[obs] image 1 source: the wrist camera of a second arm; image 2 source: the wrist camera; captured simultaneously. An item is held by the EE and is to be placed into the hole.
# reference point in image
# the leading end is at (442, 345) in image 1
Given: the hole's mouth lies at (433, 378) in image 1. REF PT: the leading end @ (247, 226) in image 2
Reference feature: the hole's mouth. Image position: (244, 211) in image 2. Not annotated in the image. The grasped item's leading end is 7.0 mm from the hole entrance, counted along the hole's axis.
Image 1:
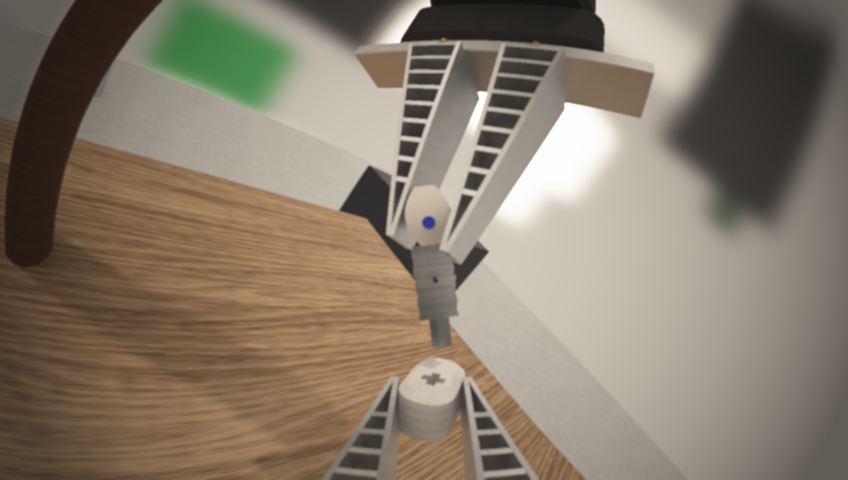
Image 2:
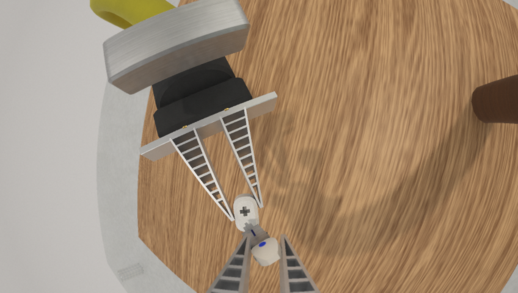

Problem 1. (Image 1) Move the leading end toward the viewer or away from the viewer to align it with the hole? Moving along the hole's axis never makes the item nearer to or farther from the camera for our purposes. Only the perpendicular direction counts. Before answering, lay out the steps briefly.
Image 1: leading end at (442, 345), hole at (433, 378)
Image 2: leading end at (247, 226), hole at (244, 211)
Let g be the gap along the axis, d the offset away from image 1's camera, and s the offset to the right in image 1
s ≈ 1.6 mm
In image 1 it looks 10.4 mm out along the axis: 0.85 g + 0.53 d - 0.01 s = 10.4
In image 2 it looks 9.9 mm out along the axis: 0.24 g + 0.92 d + 0.31 s = 9.9
Solving: g = 7.0 mm, d = 8.4 mm
Final answer: Toward

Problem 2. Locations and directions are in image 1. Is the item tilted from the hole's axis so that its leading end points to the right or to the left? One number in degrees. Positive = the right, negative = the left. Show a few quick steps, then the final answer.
Leading end at (442, 345)
30 mm back along its center line: (430, 247)
If it were straight, that would be at (450, 247)
The difference has a component of 19.8 px to the left
At about 3.54 px/mm, that's 19.8 / 3.54 = 5.6 mm
Its tail end leans asin(5.6 / 30) = 11° that way, so its leading end points to the right
Final answer: 11

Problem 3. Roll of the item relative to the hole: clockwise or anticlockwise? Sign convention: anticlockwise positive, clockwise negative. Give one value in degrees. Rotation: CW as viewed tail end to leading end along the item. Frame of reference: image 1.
22

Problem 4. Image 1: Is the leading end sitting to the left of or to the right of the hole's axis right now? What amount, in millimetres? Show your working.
Leading end at (442, 345), hole at (433, 378)
Gap along the axis ≈ 7.0 mm
Pushed straight in, it lands at (440, 365)
Its miss has a component of 5.4 px to the right
Scale that way ≈ 3.36 px/mm
Offset = 5.4 / 3.36 = 1.6 mm
Final answer: Right, 1.6 mm

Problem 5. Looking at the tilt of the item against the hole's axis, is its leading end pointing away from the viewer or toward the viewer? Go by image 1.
Toward

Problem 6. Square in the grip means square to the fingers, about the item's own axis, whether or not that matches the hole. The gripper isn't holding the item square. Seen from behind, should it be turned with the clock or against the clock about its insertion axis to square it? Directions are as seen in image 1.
It should be turned with the clock.

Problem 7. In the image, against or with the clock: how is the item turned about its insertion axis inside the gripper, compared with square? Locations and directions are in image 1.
against the clock
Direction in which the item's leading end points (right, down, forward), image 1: [0.11, 0.99, 0.04]
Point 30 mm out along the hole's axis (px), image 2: (245, 225)
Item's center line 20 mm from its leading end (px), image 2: (255, 237)
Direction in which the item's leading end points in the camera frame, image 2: [-0.31, 0.08, 0.95]
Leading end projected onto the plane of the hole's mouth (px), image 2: (247, 223)
